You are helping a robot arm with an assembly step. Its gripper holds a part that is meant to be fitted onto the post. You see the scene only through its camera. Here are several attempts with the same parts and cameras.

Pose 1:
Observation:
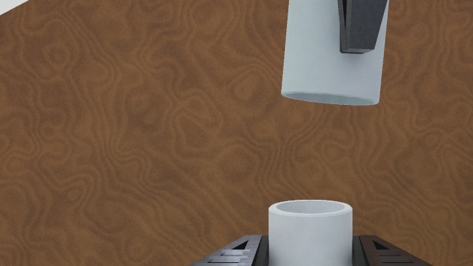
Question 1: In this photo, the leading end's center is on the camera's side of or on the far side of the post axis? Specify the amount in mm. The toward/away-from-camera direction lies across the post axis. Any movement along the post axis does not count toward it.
2.7 mm to the far side
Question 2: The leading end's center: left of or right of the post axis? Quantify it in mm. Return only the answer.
5.3 mm right

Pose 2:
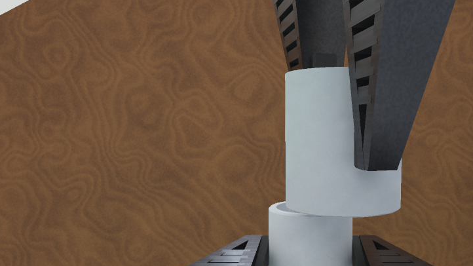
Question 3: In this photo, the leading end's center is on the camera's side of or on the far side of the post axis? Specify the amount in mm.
16.8 mm to the camera's side
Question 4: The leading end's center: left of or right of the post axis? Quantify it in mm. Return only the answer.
8.4 mm right

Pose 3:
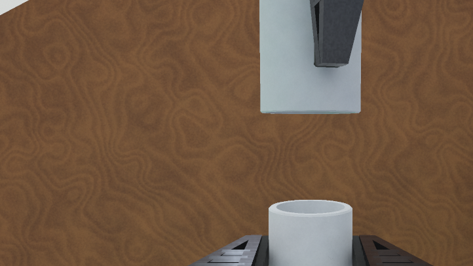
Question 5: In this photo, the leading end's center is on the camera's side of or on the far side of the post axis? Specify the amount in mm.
0.0 mm
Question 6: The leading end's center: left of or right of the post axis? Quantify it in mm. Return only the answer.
0.0 mm
